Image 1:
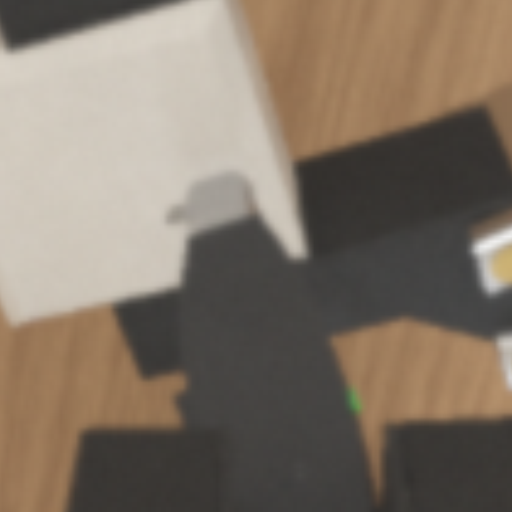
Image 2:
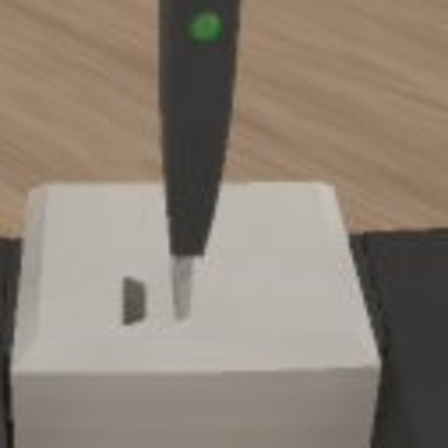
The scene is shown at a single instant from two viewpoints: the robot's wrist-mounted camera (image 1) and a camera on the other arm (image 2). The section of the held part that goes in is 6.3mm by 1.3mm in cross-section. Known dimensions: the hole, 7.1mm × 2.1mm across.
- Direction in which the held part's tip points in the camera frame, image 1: [-0.17, -0.41, 0.90]
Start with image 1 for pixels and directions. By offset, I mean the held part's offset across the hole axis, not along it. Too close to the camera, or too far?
Too close.
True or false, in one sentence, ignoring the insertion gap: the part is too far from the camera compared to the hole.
False, it is not too far from the camera.
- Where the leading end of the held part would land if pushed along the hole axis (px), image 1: [212, 171]
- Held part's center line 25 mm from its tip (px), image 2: [194, 55]
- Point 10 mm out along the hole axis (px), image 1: [209, 282]
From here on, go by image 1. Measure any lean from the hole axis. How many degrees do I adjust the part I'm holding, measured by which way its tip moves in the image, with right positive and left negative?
5°
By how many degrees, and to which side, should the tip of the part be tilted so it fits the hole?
5° to the right
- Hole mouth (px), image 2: [134, 300]
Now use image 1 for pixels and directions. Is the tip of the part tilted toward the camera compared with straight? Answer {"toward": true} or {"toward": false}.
{"toward": false}
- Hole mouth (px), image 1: [201, 208]
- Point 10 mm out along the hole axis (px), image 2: [135, 205]
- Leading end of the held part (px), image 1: [213, 181]
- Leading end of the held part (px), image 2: [180, 301]
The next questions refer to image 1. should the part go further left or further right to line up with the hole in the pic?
further left
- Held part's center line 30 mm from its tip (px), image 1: [274, 414]
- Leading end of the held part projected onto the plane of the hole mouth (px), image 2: [179, 313]
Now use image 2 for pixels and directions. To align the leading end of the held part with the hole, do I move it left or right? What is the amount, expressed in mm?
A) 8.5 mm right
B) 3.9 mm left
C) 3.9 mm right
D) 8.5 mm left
B
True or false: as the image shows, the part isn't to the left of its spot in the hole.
True
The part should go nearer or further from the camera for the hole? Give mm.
Further, 1.8 mm.
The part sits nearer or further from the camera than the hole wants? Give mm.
Nearer, 1.8 mm.
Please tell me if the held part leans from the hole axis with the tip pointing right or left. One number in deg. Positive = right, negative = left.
-1
